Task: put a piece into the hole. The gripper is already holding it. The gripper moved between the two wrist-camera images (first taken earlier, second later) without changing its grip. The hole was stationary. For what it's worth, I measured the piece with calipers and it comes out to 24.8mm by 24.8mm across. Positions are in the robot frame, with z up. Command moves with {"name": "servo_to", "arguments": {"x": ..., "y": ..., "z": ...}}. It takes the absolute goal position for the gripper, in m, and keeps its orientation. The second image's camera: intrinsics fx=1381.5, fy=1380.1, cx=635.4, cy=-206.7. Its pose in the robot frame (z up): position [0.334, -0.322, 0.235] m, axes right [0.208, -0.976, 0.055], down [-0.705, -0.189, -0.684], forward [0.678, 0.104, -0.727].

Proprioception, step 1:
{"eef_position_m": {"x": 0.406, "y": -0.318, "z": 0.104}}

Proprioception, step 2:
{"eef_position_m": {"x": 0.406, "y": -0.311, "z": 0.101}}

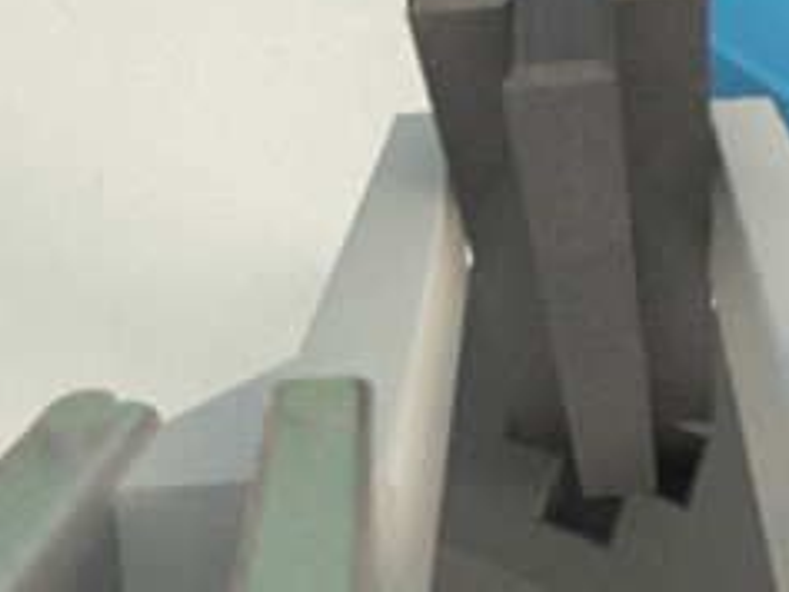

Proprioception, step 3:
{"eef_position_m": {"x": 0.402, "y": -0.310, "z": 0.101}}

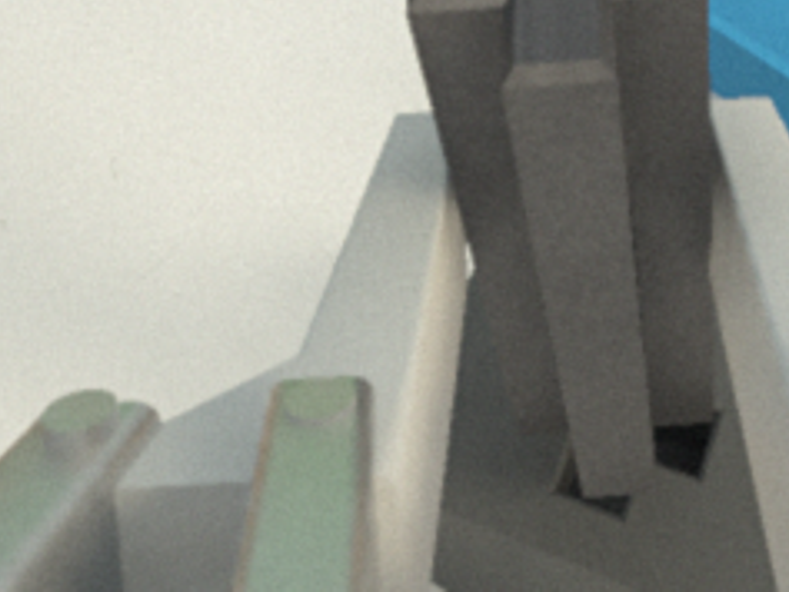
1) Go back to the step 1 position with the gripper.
{"name": "servo_to", "arguments": {"x": 0.406, "y": -0.318, "z": 0.104}}
